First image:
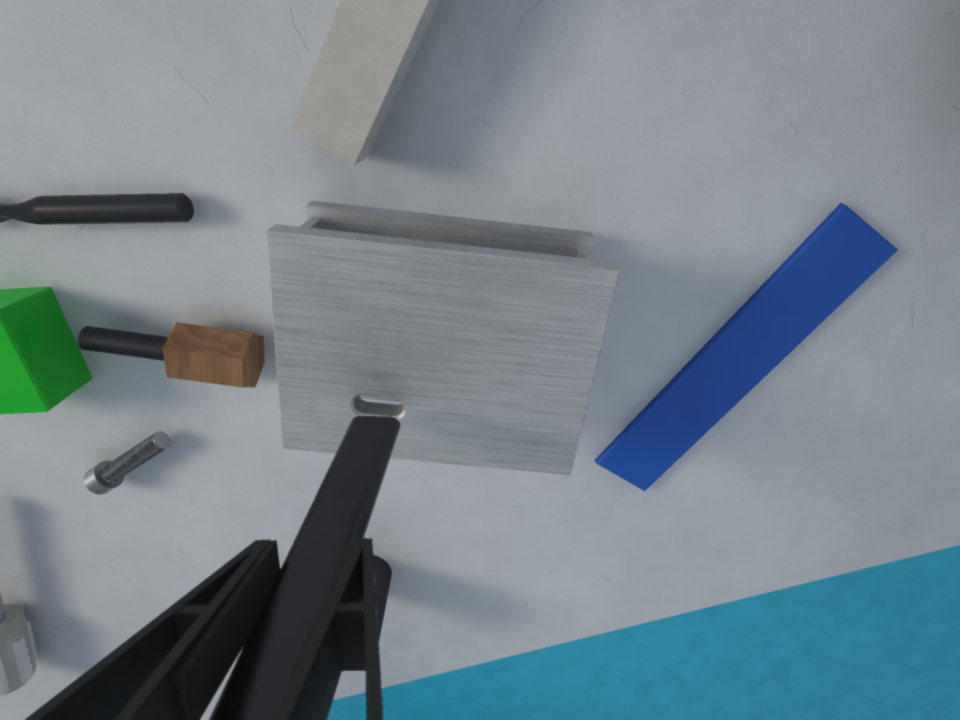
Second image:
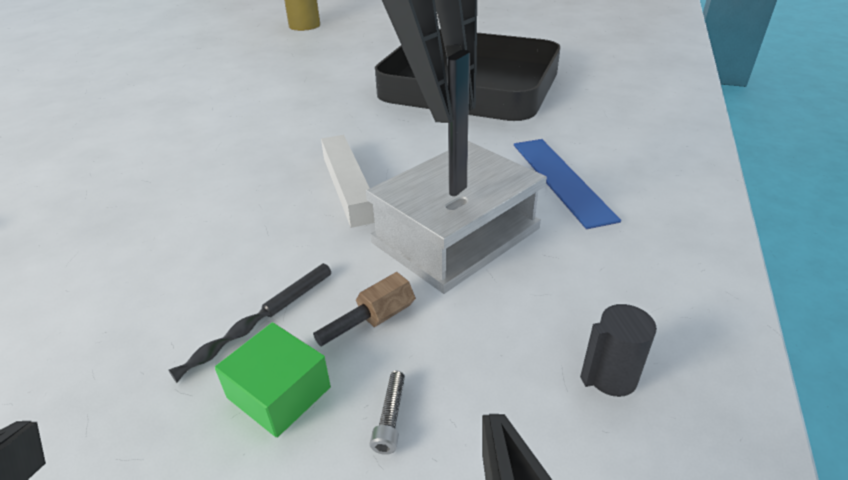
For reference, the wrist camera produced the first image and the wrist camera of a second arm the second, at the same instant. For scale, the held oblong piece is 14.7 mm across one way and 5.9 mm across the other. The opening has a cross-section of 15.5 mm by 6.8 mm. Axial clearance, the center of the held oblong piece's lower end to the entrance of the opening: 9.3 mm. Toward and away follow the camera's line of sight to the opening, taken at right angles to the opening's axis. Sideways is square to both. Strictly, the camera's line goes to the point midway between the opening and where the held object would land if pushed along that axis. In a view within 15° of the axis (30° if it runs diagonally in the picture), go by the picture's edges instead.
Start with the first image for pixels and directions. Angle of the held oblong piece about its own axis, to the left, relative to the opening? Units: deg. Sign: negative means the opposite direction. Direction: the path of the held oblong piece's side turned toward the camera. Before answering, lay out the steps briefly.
Across its tip, its midline runs from [351, 424] to [400, 425]
Matched to the opening, that would run from [351, 421] to [400, 427]
So it's rolled about 8° to the left
Answer: 8

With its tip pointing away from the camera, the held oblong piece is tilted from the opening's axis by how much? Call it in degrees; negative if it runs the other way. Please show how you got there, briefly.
Tip at [375, 424]
50 mm back along its center line: [319, 564]
If it were straight, that would be at [331, 560]
The difference has a component of 7.2 px further from the camera
At about 3.37 px/mm, that's 7.2 / 3.37 = 2.1 mm
Its tail end leans asin(2.1 / 50) = 2° that way, so its tip points nearer to the camera
Answer: -2

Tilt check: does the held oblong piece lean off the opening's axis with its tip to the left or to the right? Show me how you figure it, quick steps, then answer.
Tip at [375, 424]
50 mm back along its center line: [319, 564]
If it were straight, that would be at [331, 560]
The difference has a component of 10.3 px to the left
At about 4.87 px/mm, that's 10.3 / 4.87 = 2.1 mm
Its tail end leans asin(2.1 / 50) = 2° that way, so its tip points to the right
Answer: Right
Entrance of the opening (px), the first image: [378, 407]
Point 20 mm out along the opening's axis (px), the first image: [365, 446]
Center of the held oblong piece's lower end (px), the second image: [458, 189]
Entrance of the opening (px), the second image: [456, 203]
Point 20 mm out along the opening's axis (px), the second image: [457, 175]
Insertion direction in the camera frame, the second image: [0.02, 0.79, 0.61]
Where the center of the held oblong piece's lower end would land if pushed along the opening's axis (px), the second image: [457, 202]
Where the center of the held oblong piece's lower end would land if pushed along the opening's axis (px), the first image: [381, 407]

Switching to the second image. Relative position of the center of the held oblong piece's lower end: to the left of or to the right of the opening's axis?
Right
